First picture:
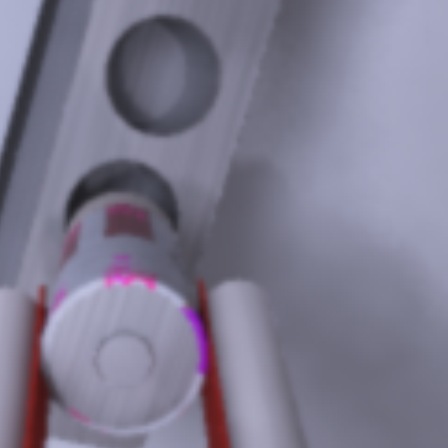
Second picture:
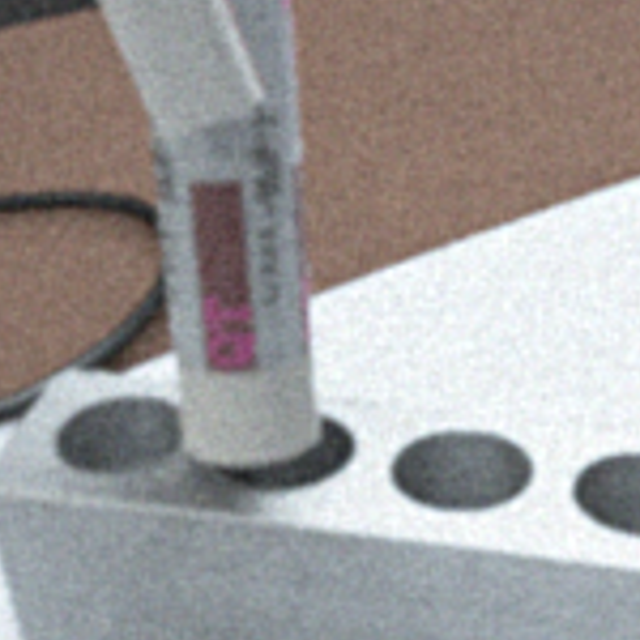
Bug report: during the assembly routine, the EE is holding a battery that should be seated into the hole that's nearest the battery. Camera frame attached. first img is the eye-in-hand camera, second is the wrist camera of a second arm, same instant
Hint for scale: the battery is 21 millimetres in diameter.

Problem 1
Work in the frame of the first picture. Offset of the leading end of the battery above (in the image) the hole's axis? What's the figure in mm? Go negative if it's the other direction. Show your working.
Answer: Tip at [120, 246], hole at [122, 218]
Gap along the axis ≈ 2.0 mm
Pushed straight in, it lands at [118, 244]
Its miss has a component of 25.9 px down in the image
Scale that way ≈ 5.13 px/mm
Offset = 25.9 / 5.13 = 5.0 mm
Answer: -5.0
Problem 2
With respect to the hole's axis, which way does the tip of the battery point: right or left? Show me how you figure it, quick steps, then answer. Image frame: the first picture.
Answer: Tip at [120, 246]
50 mm back along its center line: [122, 315]
If it were straight, that would be at [189, 314]
The difference has a component of 65.1 px left
At about 6.76 px/mm, that's 65.1 / 6.76 = 9.6 mm
Its rear end leans asin(9.6 / 50) = 11° that way, so its tip points right
Answer: Right
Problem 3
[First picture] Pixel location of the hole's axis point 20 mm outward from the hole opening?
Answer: [145, 238]
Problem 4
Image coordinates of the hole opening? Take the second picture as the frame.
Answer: [286, 449]
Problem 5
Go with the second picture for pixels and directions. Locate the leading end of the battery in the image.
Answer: [252, 438]
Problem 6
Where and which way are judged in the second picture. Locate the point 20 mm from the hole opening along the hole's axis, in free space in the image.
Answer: [274, 338]
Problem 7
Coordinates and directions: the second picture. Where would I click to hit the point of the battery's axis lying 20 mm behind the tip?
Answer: [241, 316]
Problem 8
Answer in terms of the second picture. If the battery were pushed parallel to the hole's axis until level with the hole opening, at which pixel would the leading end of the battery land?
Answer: [253, 449]
